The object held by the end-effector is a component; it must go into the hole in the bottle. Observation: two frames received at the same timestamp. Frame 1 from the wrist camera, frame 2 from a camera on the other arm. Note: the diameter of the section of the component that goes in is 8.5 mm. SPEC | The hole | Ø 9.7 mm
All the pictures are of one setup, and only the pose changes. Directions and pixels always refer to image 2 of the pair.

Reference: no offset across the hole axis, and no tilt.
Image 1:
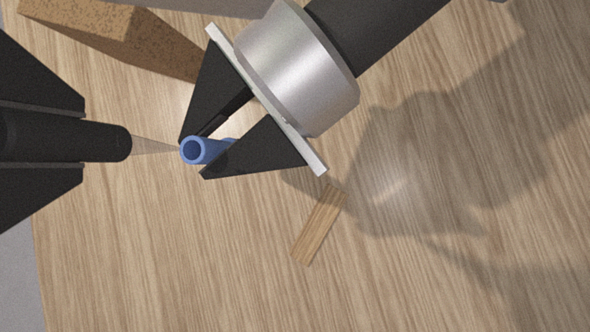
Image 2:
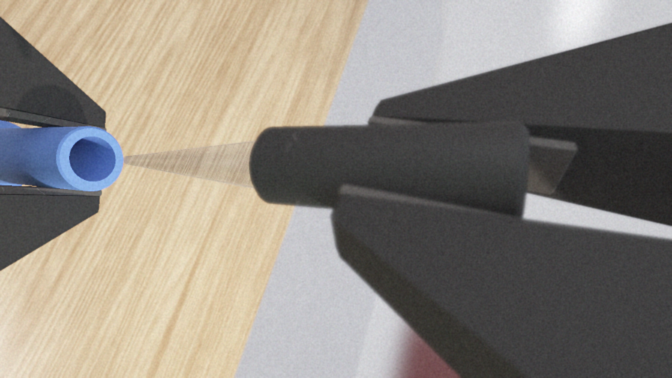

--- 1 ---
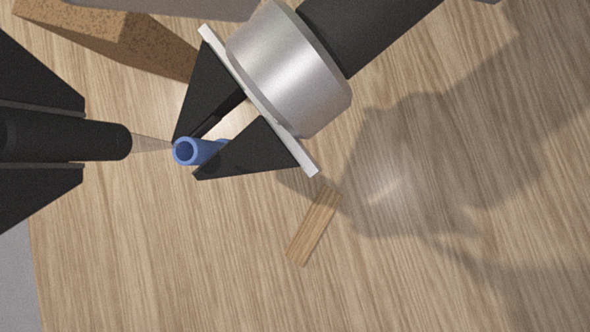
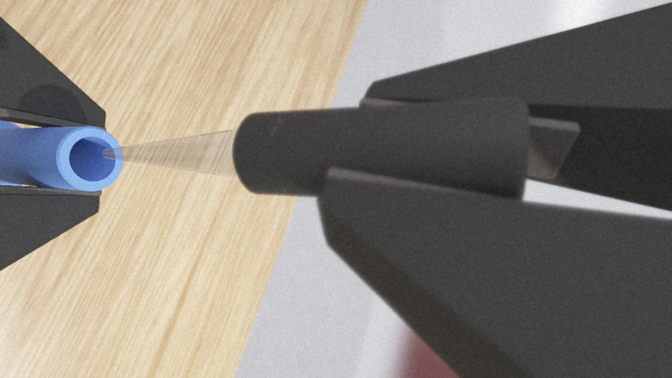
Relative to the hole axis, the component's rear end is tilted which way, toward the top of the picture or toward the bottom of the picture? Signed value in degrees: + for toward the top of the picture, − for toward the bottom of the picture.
1
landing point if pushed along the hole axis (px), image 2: (73, 152)

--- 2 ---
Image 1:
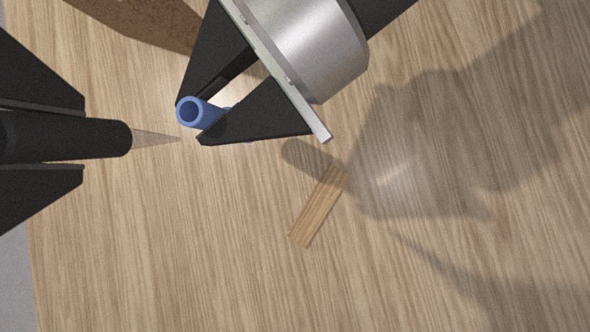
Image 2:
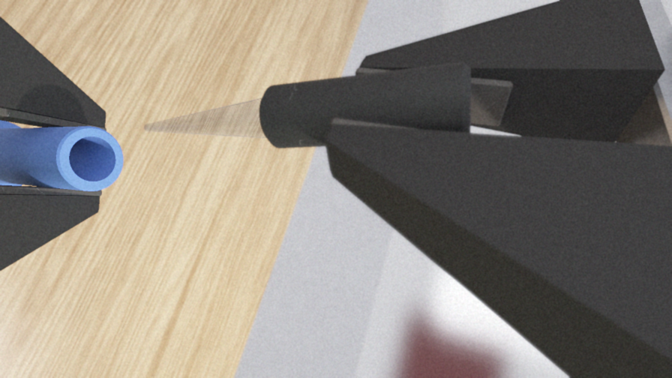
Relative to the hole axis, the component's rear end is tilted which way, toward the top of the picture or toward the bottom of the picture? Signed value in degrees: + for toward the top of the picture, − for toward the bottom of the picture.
3
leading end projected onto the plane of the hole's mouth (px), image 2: (137, 128)

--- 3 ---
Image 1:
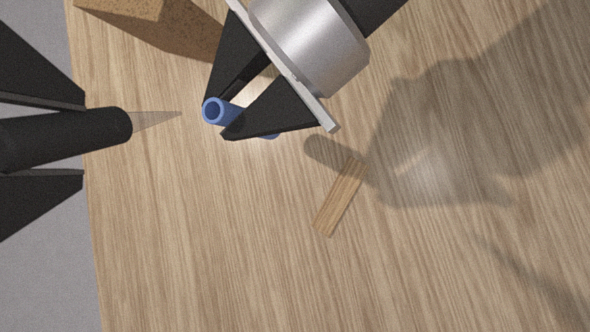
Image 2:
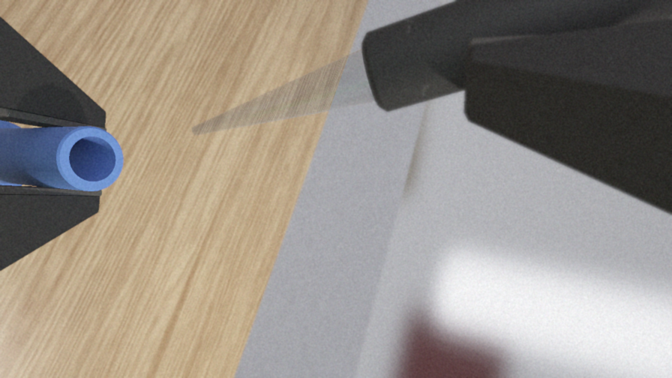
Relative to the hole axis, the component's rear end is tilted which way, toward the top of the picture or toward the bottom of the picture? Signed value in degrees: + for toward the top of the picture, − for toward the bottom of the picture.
14
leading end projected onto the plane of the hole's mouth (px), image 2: (102, 132)

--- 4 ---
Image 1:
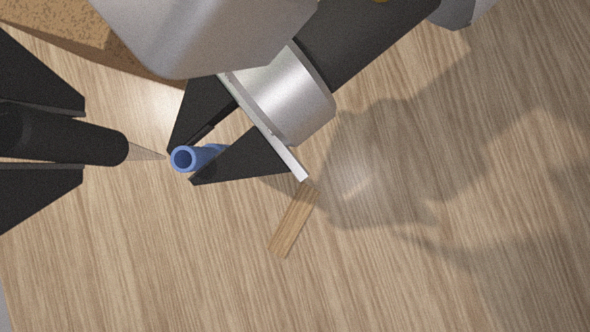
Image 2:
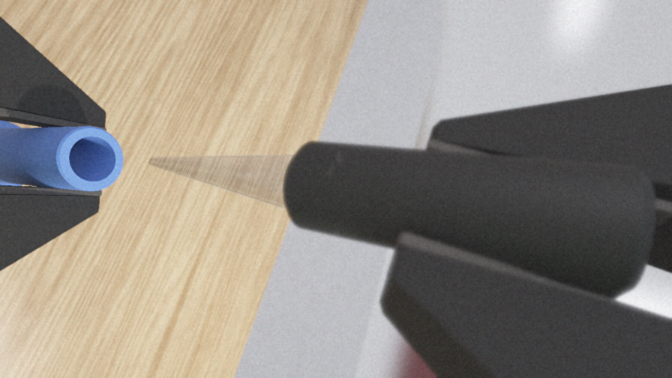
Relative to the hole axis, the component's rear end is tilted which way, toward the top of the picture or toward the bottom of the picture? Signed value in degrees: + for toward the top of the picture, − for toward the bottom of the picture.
-4
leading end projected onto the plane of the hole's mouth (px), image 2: (86, 159)

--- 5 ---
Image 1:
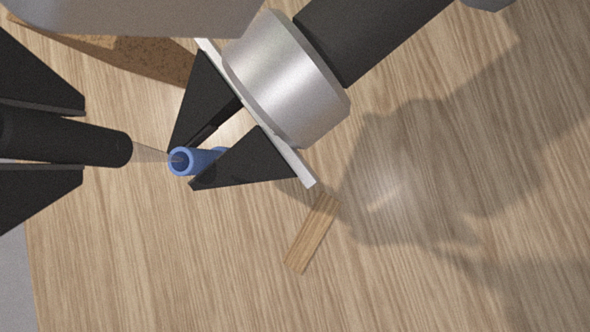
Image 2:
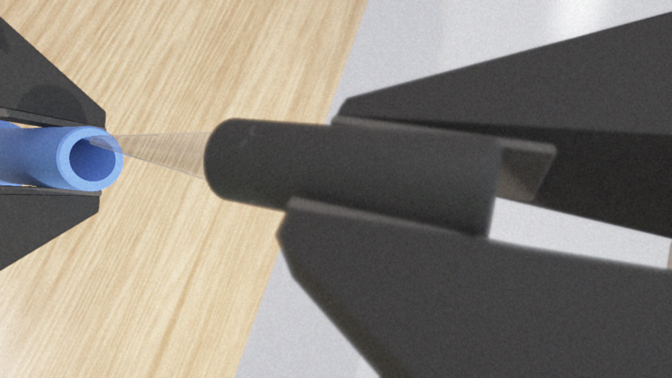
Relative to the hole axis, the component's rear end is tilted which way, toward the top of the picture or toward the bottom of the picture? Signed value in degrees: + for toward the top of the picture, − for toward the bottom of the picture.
-5
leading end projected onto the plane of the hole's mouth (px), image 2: (68, 140)
